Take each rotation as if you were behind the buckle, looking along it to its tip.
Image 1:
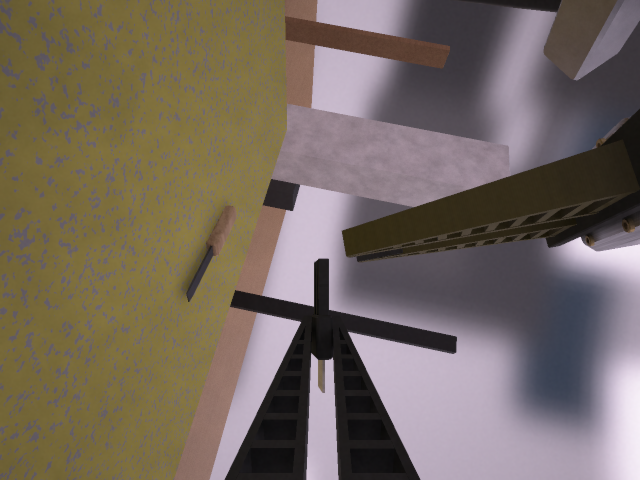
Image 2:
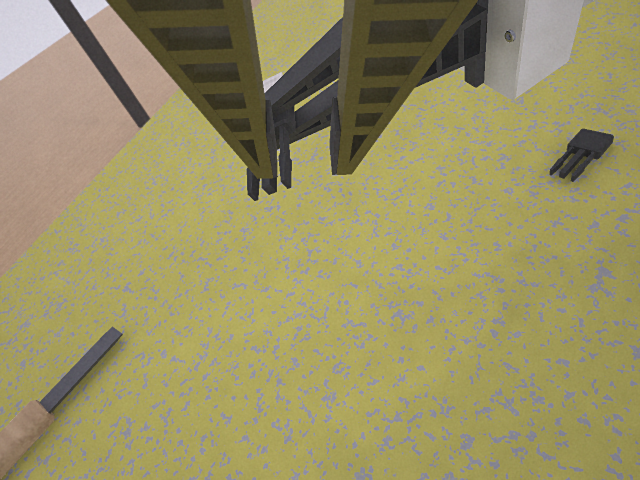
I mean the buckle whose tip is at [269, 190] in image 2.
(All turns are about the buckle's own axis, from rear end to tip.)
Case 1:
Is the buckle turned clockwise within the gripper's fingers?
Yes
